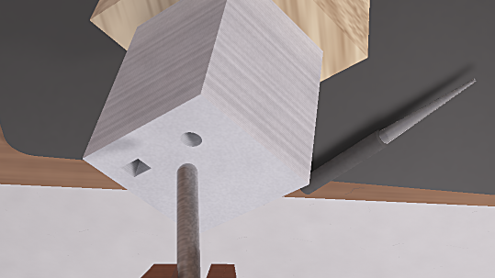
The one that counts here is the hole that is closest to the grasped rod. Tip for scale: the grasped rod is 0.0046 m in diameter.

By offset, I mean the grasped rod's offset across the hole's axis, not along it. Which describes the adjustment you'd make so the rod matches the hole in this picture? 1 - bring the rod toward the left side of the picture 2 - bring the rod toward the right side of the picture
1

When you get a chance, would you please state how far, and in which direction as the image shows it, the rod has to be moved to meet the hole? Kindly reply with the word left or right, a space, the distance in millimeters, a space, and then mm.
left 0.7 mm

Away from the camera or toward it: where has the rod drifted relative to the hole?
Toward it

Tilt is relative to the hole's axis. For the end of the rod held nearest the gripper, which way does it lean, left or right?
right

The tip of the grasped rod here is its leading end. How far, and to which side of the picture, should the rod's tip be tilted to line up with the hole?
12.5° to the right

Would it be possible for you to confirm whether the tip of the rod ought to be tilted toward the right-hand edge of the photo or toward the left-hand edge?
It ought to be tilted toward the right-hand edge.
